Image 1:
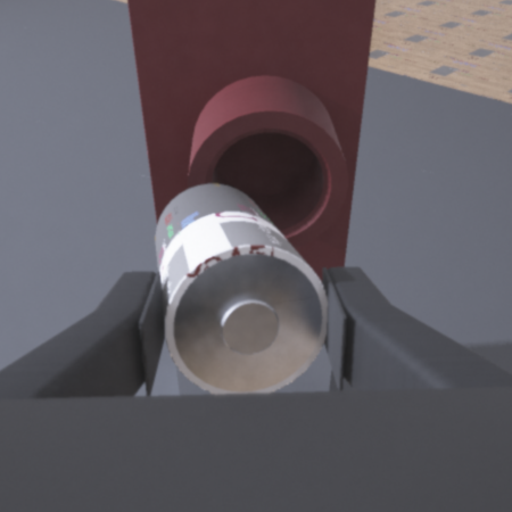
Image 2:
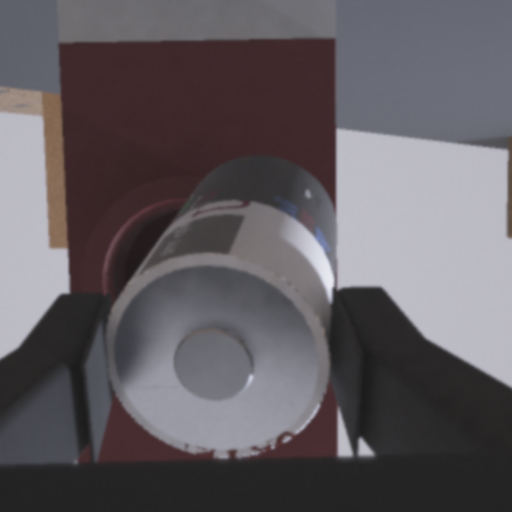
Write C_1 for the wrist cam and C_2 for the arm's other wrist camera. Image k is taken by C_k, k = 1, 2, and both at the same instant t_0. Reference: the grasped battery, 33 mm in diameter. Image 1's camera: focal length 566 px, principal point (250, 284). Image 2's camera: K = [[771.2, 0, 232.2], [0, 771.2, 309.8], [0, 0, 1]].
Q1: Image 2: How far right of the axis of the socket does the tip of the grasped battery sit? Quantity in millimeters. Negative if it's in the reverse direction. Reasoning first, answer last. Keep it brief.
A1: Tip at (260, 231), socket at (184, 281)
Gap along the axis ≈ 9.6 mm
Pushed straight in, it lands at (258, 230)
Its miss has a component of 73.3 px right
Scale that way ≈ 4.39 px/mm
Offset = 73.3 / 4.39 = 16.7 mm
Answer: 16.7
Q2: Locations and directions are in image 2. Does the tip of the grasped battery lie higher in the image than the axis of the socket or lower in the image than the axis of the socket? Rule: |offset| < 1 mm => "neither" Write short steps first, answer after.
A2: Tip at (260, 231), socket at (184, 281)
Gap along the axis ≈ 9.6 mm
Pushed straight in, it lands at (258, 230)
Its miss has a component of 50.3 px up in the image
Scale that way ≈ 4.39 px/mm
Offset = 50.3 / 4.39 = 11.5 mm
Answer: higher
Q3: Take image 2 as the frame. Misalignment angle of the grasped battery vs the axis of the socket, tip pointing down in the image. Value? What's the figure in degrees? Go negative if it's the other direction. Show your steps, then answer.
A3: Tip at (260, 231)
50 mm back along its center line: (225, 329)
If it were straight, that would be at (277, 234)
The difference has a component of 96.9 px down in the image
At about 6.5 px/mm, that's 96.9 / 6.5 = 14.9 mm
Its tail end leans asin(14.9 / 50) = 17° that way, so its tip points up in the image
Answer: -17
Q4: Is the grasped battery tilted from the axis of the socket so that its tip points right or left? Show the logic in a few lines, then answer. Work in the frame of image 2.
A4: Tip at (260, 231)
50 mm back along its center line: (225, 329)
If it were straight, that would be at (277, 234)
The difference has a component of 50.9 px left
At about 6.51 px/mm, that's 50.9 / 6.51 = 7.8 mm
Its tail end leans asin(7.8 / 50) = 9° that way, so its tip points right
Answer: right
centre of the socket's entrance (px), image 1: (268, 188)
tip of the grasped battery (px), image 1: (211, 239)
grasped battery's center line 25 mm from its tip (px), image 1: (223, 266)
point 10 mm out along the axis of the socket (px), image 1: (269, 206)
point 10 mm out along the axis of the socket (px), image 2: (182, 284)
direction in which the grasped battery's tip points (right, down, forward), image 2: [0.14, -0.40, 0.90]
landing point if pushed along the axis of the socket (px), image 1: (212, 221)
